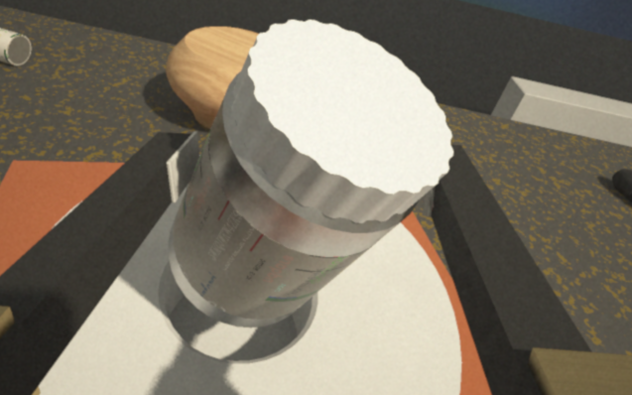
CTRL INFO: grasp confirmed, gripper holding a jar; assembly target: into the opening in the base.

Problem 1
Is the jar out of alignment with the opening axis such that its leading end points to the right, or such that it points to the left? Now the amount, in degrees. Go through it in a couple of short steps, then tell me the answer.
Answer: Leading end at [245, 250]
50 mm back along its center line: [300, 174]
If it were straight, that would be at [265, 138]
The difference has a component of 39.4 px to the right
At about 3.43 px/mm, that's 39.4 / 3.43 = 11.5 mm
Its tail end leans asin(11.5 / 50) = 13° that way, so its leading end points to the left
Answer: 13° left
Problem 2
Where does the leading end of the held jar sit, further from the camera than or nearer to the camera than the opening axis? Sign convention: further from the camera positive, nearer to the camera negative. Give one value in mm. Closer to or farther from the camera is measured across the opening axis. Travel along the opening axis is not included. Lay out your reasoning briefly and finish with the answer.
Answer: Leading end at [245, 250], opening at [241, 285]
Gap along the axis ≈ 22.2 mm
Pushed straight in, it lands at [238, 287]
Its miss has a component of 3.0 px nearer to the camera
Scale that way ≈ 2.15 px/mm
Offset = 3.0 / 2.15 = 1.4 mm
Answer: -1.4
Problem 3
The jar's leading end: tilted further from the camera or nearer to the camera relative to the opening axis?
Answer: further
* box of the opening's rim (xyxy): [164, 230, 312, 357]
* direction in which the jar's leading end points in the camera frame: [-0.41, 0.60, 0.69]
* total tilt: 18°
